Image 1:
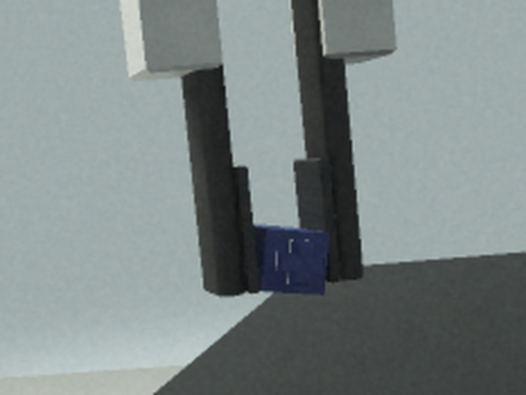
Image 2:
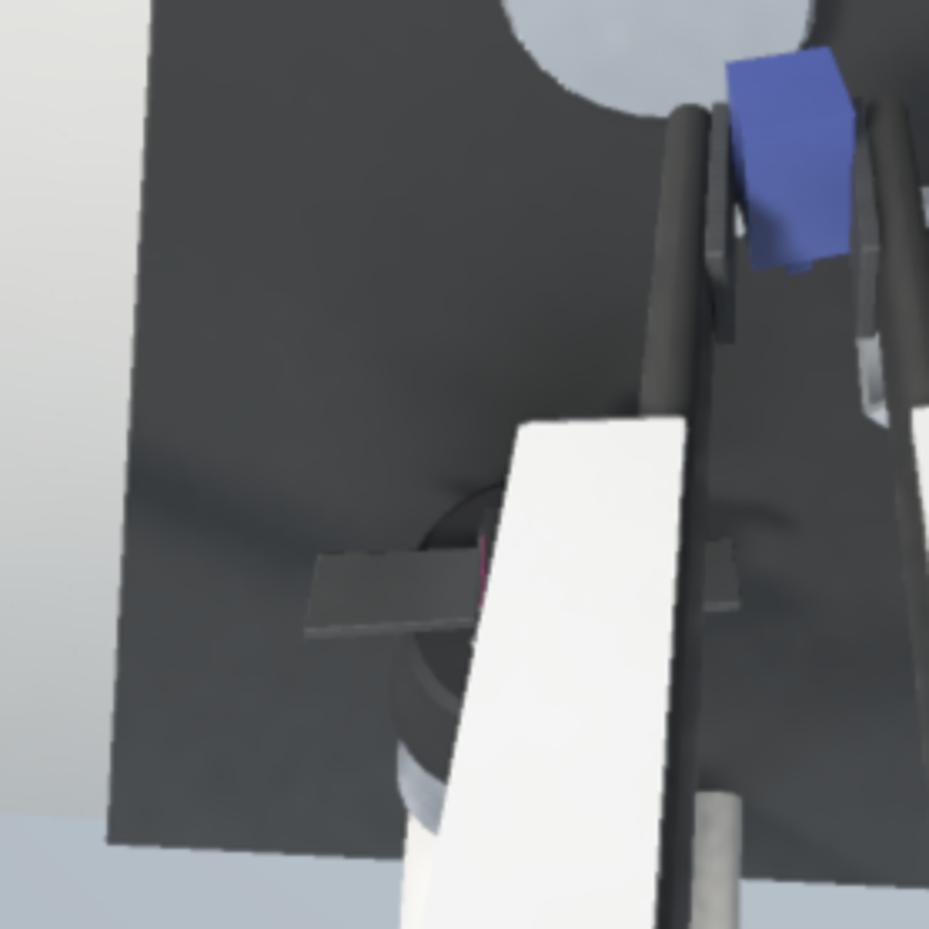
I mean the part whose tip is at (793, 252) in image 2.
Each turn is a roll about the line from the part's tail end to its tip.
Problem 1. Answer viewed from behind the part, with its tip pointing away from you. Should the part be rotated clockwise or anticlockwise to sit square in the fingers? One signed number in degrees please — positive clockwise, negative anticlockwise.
11

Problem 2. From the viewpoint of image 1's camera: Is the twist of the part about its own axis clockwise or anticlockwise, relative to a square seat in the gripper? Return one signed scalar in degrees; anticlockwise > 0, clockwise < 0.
-11
